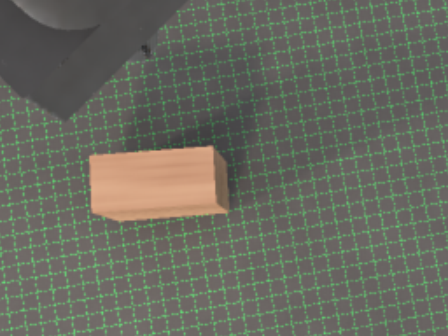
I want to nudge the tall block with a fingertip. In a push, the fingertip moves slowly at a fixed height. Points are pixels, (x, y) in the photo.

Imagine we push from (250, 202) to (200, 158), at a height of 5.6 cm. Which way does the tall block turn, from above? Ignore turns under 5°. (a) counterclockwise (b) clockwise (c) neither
a
